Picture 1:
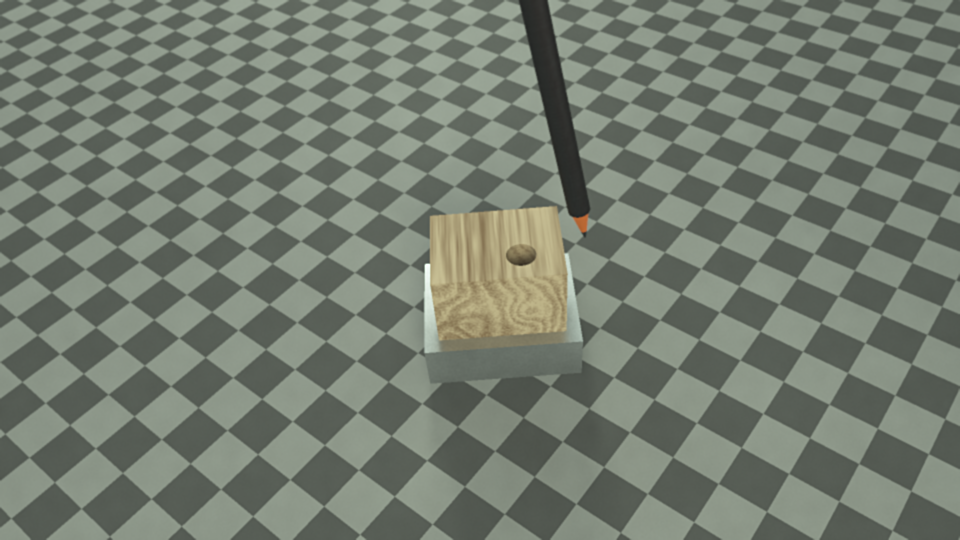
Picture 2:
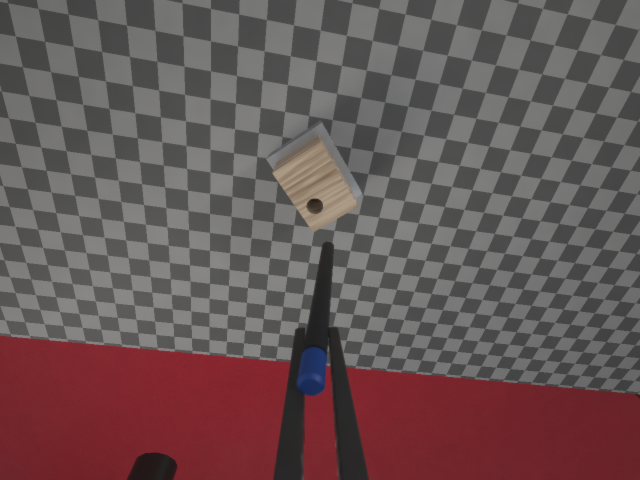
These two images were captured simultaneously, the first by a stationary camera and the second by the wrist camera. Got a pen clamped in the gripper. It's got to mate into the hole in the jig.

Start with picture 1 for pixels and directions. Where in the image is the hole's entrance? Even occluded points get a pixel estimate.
[521, 254]
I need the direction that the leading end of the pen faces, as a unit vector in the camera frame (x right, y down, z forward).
[0.25, 0.66, 0.71]
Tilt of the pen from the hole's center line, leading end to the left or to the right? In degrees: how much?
10 deg right
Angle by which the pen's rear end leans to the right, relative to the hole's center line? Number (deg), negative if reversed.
-10
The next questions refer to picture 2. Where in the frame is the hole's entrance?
[314, 206]
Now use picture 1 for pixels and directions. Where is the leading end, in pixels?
[585, 236]
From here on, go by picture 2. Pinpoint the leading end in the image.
[328, 240]
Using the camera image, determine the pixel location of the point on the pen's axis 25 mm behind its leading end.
[327, 253]
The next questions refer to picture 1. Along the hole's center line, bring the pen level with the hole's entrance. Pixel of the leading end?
[584, 256]
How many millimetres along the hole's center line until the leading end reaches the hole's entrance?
9.9 mm
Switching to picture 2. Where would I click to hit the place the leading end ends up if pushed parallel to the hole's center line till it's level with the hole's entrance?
[328, 234]
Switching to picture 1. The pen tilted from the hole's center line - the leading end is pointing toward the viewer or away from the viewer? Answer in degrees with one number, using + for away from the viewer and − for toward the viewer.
1
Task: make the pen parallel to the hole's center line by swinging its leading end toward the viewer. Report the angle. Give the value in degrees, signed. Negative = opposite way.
1
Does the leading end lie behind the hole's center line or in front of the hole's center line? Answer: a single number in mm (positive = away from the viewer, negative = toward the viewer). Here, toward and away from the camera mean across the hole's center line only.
-0.8
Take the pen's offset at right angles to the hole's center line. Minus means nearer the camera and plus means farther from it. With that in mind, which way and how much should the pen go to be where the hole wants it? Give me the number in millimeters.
+0.8 mm
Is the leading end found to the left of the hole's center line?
No
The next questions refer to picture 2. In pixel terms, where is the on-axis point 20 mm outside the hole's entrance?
[315, 217]
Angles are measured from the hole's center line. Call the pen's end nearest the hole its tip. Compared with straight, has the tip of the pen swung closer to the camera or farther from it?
farther
